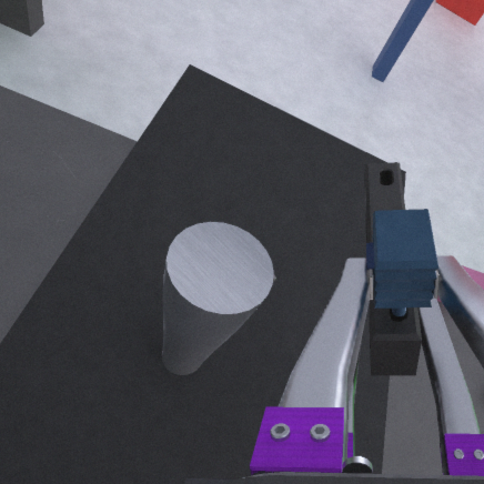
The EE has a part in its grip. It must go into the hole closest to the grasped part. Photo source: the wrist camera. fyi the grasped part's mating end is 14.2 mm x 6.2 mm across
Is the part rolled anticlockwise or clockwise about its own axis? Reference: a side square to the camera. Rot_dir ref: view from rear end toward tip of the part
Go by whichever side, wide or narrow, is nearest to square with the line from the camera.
Anticlockwise
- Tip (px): [398, 304]
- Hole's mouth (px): [397, 306]
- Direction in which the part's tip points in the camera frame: [0.09, 0.64, 0.76]
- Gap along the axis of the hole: 1.4 mm
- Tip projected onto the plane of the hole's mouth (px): [398, 306]
